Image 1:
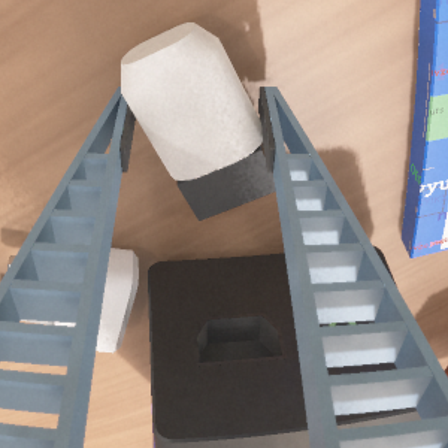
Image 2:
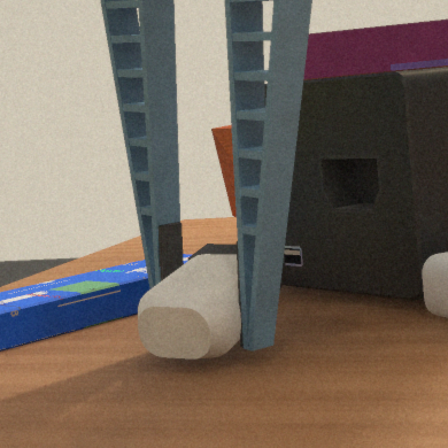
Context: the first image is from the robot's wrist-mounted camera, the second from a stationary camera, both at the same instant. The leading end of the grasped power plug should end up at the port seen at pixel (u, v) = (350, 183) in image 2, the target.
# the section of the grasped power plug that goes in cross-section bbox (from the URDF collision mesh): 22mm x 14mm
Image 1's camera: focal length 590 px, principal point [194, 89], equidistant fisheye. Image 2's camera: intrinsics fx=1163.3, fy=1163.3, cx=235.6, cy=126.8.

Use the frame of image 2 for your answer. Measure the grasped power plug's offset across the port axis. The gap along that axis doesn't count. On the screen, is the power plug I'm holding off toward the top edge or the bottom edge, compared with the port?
bottom

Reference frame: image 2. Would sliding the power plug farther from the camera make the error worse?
Yes

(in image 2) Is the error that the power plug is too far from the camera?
Yes

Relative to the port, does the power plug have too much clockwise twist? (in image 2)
Yes.

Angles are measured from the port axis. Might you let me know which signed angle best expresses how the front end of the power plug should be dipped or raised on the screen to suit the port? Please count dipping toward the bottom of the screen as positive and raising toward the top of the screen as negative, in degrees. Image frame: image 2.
+13°

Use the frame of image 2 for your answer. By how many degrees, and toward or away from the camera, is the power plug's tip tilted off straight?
24 degrees, away from the camera.

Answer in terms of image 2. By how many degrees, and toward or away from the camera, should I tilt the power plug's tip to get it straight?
24 degrees, toward the camera.
